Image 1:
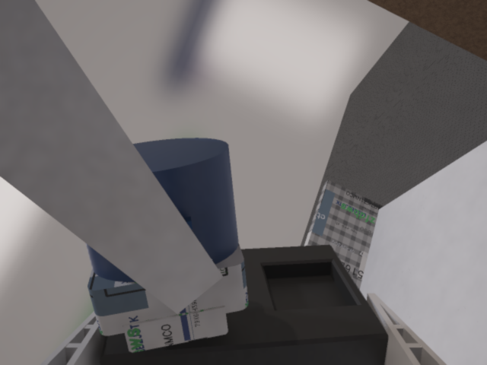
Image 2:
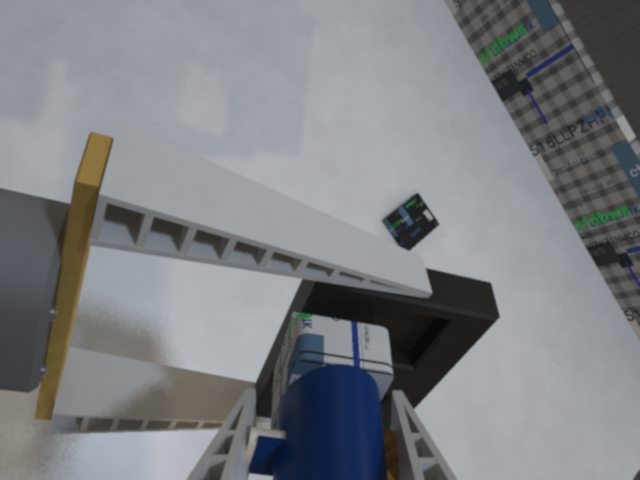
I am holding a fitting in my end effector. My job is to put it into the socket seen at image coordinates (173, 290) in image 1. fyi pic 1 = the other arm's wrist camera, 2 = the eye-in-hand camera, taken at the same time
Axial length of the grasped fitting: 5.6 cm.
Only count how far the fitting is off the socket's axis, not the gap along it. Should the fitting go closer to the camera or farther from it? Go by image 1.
Farther
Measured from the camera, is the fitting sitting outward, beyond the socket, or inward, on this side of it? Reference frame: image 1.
Inward
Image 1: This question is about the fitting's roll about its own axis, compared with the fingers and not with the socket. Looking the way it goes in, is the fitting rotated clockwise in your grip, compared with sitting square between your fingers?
Yes
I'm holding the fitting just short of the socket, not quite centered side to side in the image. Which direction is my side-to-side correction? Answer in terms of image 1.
Leftward.
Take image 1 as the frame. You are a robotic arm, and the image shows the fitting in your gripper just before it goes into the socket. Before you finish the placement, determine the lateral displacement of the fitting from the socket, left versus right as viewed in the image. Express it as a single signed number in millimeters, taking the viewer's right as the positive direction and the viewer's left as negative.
+1 mm
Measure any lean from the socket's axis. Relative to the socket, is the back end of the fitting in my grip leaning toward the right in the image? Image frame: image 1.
No
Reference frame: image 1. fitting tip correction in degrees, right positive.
-6
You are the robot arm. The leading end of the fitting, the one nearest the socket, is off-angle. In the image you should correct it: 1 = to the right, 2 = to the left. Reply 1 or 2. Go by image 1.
2
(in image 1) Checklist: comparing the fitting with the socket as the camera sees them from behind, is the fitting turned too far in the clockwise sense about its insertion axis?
No
